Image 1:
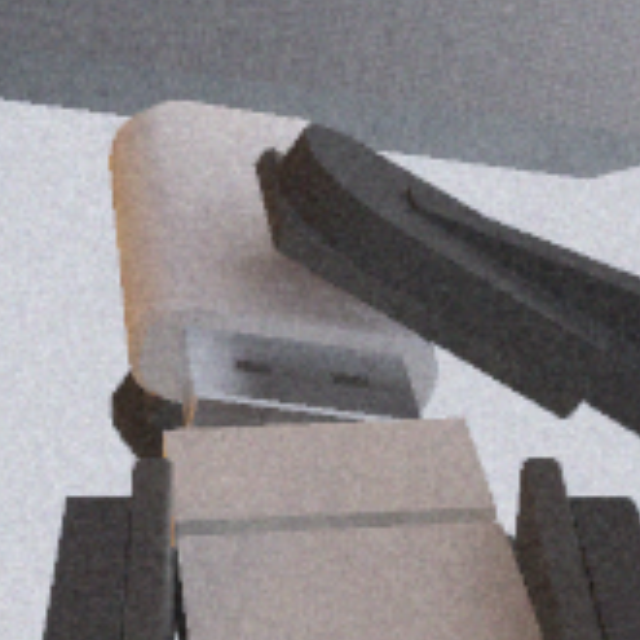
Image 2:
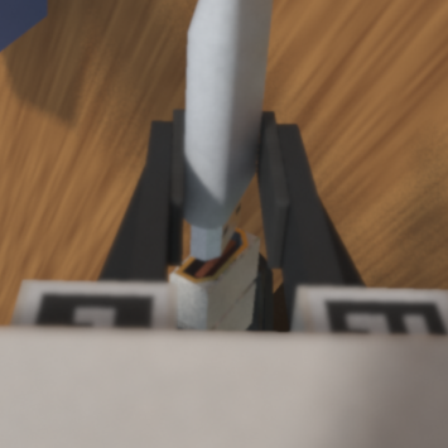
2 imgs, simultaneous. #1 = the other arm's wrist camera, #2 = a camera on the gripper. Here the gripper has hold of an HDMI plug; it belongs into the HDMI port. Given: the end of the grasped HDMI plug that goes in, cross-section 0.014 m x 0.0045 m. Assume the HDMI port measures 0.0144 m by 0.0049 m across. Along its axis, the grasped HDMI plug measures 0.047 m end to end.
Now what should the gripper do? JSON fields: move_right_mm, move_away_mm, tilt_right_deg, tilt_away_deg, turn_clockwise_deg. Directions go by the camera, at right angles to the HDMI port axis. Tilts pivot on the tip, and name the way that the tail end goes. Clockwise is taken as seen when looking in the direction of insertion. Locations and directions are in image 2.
{"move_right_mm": -0.1, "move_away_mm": -0.1, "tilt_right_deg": 0, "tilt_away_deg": 0, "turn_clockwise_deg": 12}
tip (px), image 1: [302, 441]
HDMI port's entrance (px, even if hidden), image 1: [312, 478]
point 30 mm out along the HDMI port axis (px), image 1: [261, 253]
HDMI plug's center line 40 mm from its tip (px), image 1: [241, 173]
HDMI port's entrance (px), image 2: [216, 254]
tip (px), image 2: [218, 235]
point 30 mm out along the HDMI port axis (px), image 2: [225, 107]
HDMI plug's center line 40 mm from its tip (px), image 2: [232, 19]
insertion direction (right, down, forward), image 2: [-0.02, 0.83, 0.55]
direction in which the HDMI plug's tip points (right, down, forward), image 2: [-0.02, 0.83, 0.56]
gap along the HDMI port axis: 4 mm
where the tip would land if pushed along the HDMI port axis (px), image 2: [217, 253]
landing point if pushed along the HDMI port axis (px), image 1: [310, 478]
